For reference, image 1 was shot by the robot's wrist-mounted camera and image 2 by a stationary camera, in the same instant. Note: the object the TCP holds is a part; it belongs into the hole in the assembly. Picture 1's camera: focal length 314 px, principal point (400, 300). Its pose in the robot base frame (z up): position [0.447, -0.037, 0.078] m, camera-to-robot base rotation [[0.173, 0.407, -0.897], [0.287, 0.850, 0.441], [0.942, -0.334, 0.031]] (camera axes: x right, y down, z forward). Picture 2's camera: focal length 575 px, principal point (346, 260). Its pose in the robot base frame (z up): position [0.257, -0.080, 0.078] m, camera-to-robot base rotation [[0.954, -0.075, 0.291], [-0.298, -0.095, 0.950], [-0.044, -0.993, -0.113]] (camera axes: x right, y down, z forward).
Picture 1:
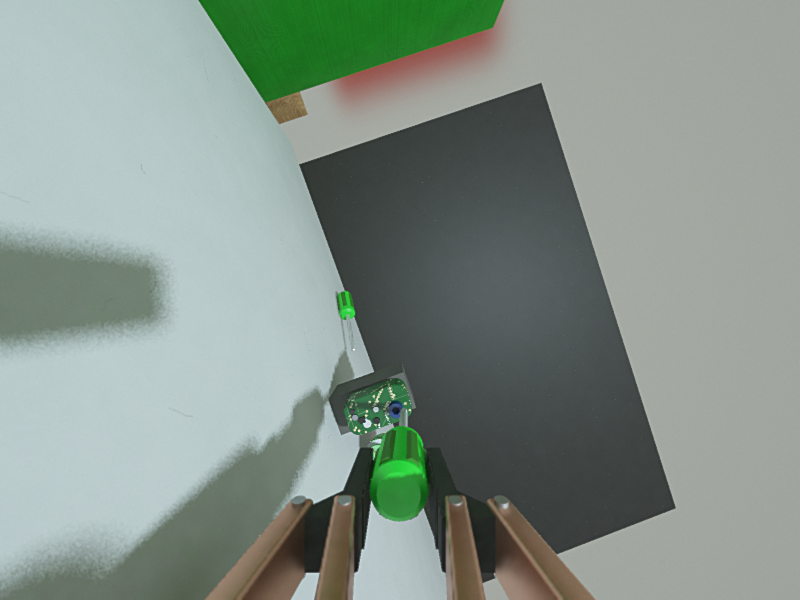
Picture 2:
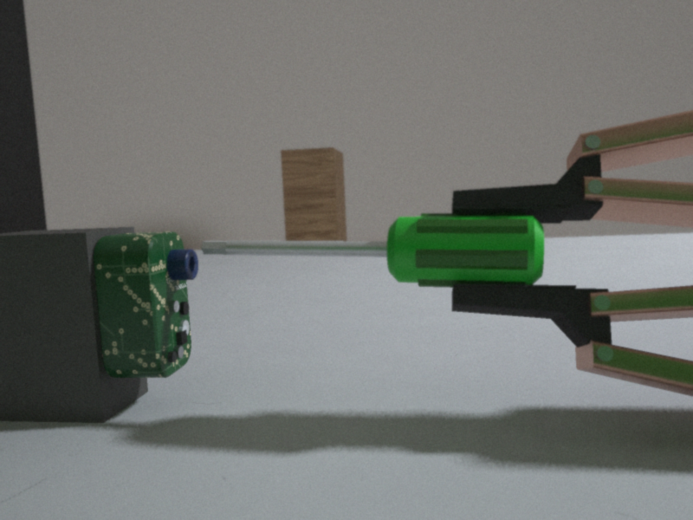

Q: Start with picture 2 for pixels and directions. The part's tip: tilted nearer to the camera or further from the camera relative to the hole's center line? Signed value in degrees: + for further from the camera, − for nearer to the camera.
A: 6
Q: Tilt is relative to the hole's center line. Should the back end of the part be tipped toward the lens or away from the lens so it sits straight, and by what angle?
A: Away from the lens, 6°
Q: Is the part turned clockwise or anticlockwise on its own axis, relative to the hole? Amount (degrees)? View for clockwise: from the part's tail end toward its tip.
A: Hard to tell from this view: somewhere between 5 degrees clockwise and 27 degrees anticlockwise. I'd look again from closer, or from another side.
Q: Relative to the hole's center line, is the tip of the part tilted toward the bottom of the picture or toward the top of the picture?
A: up
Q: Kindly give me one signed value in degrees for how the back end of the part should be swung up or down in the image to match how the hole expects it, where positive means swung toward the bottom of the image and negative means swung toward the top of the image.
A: -2°
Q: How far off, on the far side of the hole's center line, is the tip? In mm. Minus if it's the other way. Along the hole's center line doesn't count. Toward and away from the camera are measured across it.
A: 0.0
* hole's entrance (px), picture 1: (396, 411)
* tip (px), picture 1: (404, 411)
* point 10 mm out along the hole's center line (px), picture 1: (396, 415)
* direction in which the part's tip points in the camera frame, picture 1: [0.03, 0.09, 1.00]
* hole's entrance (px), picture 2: (192, 264)
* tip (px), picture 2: (204, 247)
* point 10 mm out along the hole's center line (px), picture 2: (218, 263)
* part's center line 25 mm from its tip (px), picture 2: (267, 248)
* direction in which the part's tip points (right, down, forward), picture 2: [-0.97, -0.01, 0.25]
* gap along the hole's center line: 4.8 mm
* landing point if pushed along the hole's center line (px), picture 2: (192, 247)
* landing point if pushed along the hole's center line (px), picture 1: (403, 409)
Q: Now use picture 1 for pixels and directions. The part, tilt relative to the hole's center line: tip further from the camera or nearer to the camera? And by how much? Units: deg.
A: 5 degrees further
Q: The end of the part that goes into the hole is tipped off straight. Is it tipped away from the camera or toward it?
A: away
